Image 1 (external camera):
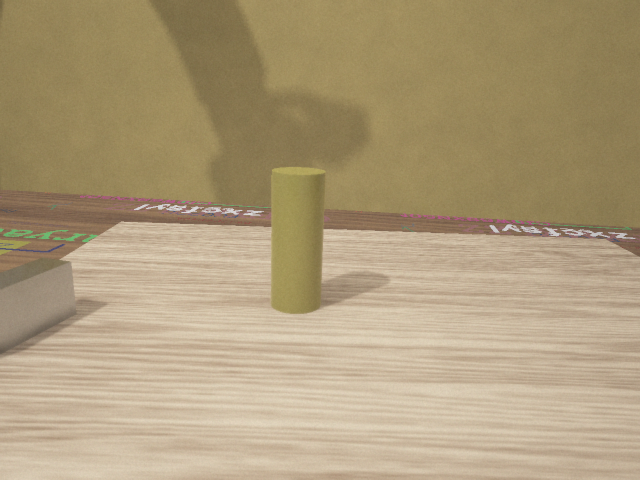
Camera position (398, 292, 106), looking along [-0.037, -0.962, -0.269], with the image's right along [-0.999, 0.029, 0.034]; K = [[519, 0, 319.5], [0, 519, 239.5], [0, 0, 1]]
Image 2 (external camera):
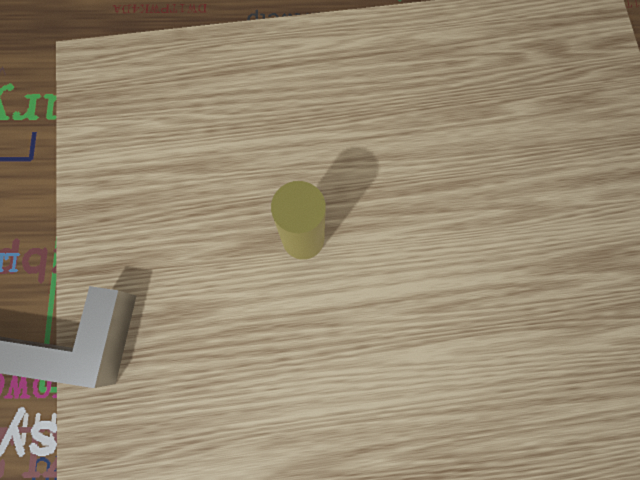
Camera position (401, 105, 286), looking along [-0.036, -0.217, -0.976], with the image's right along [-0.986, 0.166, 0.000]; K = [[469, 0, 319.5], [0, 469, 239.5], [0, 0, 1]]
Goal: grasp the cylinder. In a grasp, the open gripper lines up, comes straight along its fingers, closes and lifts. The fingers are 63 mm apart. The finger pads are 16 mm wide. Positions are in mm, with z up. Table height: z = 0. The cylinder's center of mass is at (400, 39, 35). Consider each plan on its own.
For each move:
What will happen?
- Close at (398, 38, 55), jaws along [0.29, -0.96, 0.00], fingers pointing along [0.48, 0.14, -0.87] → It's held firmly, and lifts cleanly.
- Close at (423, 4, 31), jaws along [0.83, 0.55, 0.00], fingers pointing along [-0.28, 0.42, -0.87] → The fingers miss it, and close on air.
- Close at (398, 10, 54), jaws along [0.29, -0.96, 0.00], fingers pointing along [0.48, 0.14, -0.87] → A finger hits the cylinder on the way in.
